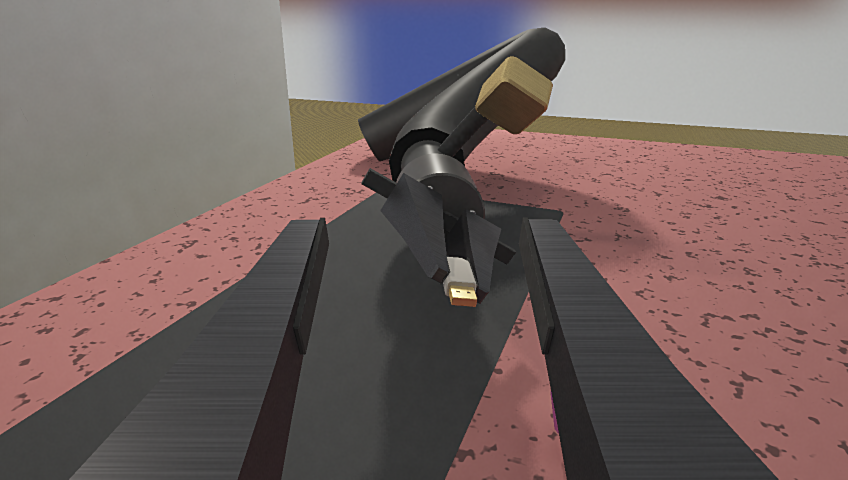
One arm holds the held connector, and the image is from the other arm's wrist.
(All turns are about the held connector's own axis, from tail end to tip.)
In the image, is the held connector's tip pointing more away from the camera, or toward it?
toward
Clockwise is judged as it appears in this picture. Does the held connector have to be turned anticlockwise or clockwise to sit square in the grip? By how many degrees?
clockwise, 24.1 degrees
